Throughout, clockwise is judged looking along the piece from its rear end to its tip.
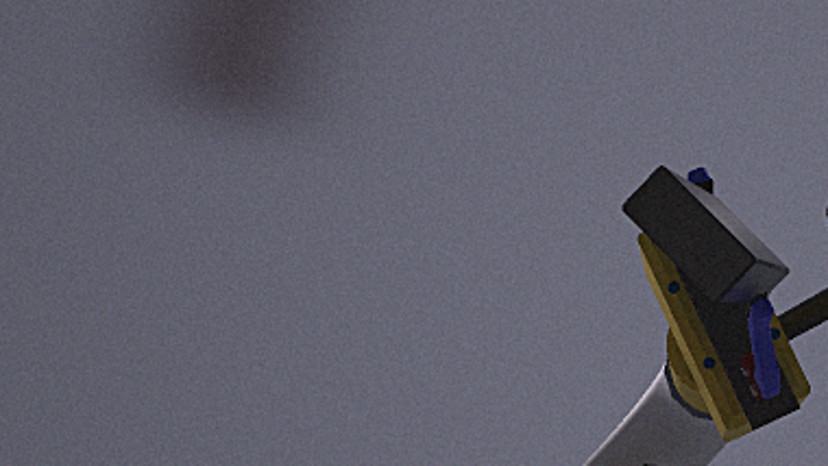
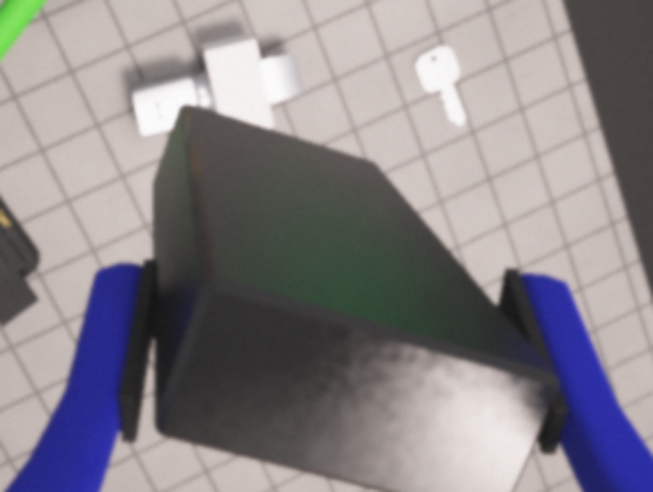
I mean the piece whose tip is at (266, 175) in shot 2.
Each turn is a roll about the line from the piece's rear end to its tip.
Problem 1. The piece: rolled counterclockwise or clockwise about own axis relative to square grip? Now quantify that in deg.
clockwise, 18°
